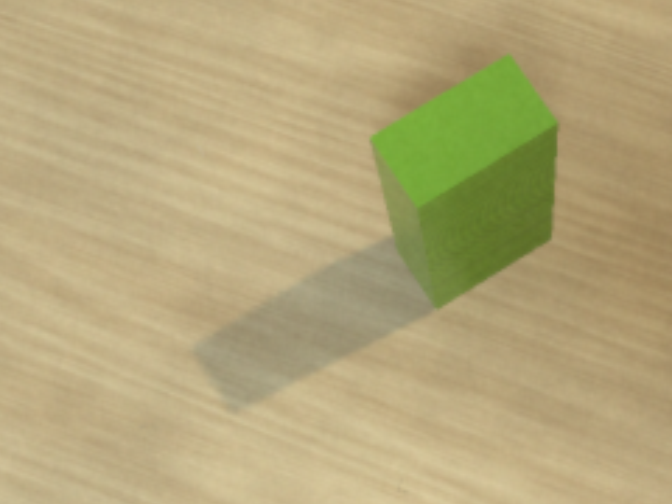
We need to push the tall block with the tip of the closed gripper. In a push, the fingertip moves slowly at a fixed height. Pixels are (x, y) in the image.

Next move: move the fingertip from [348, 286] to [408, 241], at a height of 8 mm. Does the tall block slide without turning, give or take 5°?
No
